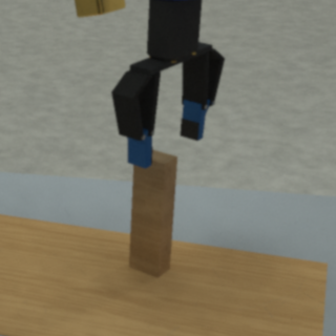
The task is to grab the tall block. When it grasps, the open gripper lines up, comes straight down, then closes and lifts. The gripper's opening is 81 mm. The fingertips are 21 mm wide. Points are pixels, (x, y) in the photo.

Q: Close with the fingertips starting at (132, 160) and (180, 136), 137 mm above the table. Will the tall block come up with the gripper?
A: No
